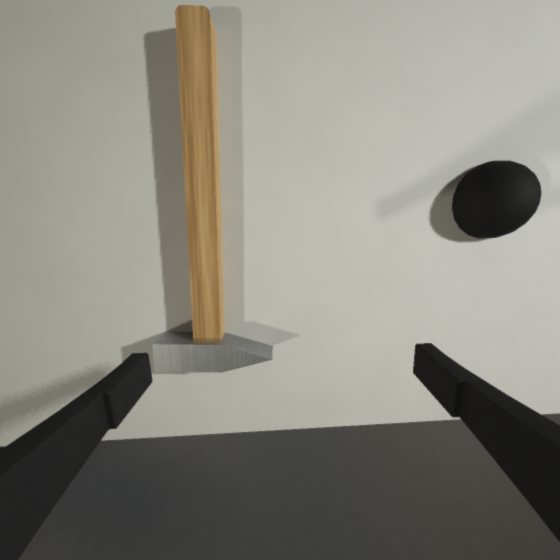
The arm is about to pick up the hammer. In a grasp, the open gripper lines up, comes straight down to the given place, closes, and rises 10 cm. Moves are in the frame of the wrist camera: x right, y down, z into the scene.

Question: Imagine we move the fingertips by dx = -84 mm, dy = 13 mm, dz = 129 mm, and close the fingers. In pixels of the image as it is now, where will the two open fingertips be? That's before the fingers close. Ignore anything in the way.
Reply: (126, 334) and (247, 330)

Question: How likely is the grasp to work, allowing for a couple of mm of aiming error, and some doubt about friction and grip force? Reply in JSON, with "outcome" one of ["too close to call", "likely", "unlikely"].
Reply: {"outcome": "likely"}

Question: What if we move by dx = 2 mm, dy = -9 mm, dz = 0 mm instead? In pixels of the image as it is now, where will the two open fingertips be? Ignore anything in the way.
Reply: (157, 346) and (419, 337)

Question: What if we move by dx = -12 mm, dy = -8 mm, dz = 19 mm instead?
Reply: (145, 338) and (370, 331)
